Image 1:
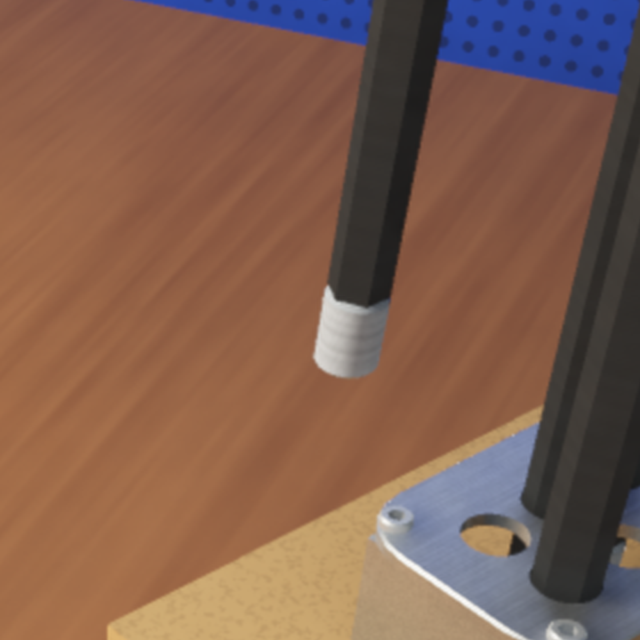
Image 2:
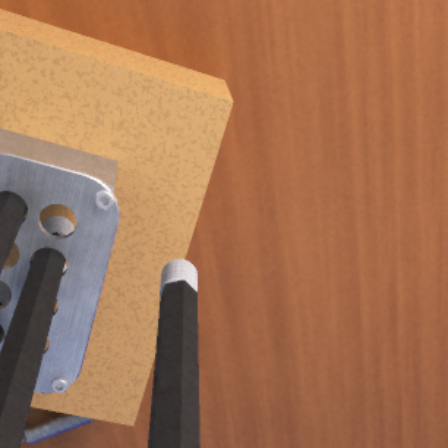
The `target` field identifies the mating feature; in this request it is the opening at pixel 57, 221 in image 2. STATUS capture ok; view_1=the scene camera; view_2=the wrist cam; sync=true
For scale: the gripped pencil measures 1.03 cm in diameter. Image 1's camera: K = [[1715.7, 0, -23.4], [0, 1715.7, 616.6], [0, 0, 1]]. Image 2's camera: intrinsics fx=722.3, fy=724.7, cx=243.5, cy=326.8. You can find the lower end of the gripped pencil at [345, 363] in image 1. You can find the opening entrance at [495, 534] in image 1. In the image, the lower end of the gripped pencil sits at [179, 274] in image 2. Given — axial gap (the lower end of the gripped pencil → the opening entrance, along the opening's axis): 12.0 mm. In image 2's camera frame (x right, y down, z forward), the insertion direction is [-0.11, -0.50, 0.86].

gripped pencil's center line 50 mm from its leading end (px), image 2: [176, 366]
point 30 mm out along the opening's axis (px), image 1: [533, 370]
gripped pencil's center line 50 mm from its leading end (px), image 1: [396, 77]
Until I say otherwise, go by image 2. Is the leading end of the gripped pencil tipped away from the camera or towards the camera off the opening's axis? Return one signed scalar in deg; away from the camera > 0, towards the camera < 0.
1.1
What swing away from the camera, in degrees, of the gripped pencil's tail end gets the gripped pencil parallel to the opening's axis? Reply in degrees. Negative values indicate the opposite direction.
1.1
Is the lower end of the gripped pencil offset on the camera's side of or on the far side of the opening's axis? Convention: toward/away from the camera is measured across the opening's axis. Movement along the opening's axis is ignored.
far side
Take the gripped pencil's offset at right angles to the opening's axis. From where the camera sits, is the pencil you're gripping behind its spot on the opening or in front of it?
Behind
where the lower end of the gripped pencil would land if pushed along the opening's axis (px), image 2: [178, 257]
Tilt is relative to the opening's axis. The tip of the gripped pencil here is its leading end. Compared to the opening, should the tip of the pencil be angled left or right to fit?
Left.
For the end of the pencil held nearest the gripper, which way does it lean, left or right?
left
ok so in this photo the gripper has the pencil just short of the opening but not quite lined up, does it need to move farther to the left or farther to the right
farther to the left
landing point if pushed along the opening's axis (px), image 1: [336, 424]
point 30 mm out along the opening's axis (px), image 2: [43, 266]
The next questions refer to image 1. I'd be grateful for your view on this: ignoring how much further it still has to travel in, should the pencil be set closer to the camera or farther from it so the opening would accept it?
closer
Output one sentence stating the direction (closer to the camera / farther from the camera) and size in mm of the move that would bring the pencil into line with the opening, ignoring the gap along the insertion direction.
Move it 23.3 mm closer to the camera.
